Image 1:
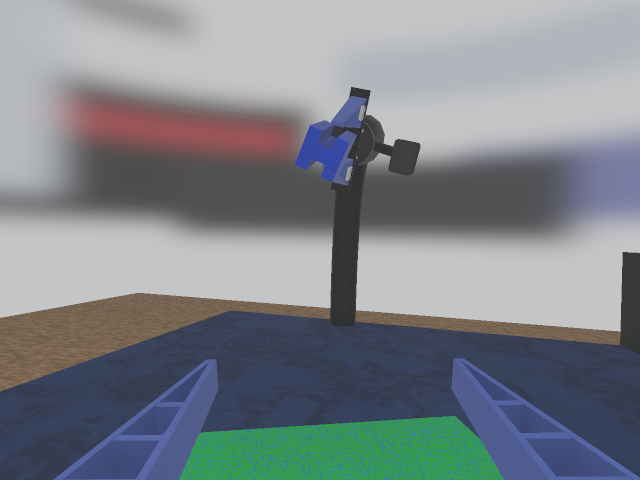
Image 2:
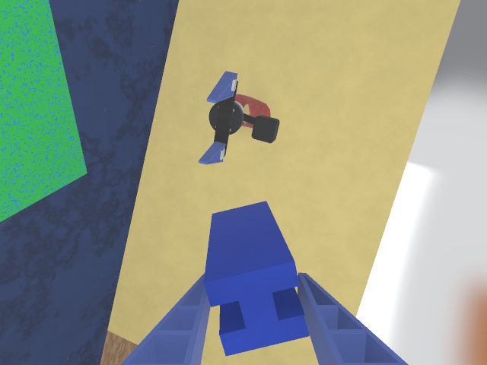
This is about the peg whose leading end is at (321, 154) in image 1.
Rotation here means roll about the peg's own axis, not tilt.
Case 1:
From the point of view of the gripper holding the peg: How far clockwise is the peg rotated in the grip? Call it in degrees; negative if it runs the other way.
-12.6

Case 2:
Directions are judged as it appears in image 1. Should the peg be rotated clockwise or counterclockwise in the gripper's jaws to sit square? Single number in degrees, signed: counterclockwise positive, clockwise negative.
12.6

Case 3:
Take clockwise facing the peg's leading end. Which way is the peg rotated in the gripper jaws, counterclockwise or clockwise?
Clockwise

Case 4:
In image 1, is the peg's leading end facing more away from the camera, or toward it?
Toward

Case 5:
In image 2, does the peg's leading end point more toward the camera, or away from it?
Away

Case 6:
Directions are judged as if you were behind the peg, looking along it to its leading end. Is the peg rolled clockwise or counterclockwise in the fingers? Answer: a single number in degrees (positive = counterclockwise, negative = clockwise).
12.6
